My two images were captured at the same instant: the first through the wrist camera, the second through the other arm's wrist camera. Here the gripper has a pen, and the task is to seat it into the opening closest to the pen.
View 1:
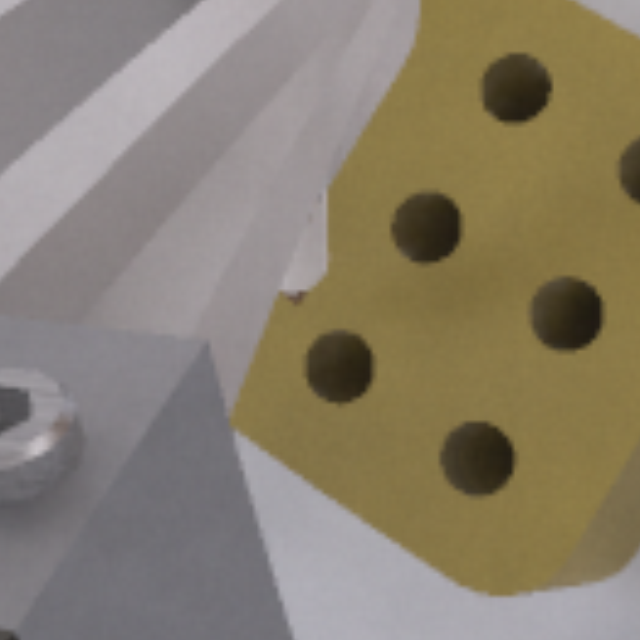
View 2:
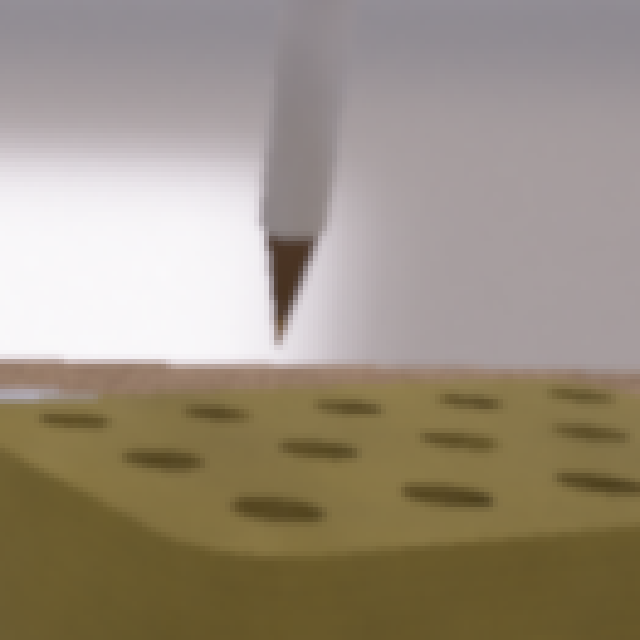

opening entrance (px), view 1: [339, 366]
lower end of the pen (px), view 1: [296, 302]
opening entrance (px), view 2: [217, 413]
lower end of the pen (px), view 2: [277, 344]
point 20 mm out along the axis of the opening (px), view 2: [227, 266]
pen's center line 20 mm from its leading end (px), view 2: [294, 206]
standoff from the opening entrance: 10 mm
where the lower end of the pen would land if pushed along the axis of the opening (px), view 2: [272, 418]
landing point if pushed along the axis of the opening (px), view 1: [324, 314]
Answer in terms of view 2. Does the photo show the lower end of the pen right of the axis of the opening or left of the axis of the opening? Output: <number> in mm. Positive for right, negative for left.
7
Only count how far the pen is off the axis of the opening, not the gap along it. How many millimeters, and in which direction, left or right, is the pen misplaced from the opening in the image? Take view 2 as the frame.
7 mm, right
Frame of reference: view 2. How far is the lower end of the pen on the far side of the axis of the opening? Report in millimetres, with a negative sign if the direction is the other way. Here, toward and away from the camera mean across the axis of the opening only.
-1
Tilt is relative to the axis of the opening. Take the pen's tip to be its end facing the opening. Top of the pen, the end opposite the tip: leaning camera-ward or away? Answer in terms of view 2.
Camera-ward
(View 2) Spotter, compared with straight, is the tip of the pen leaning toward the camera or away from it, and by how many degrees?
Away from the camera, 22°
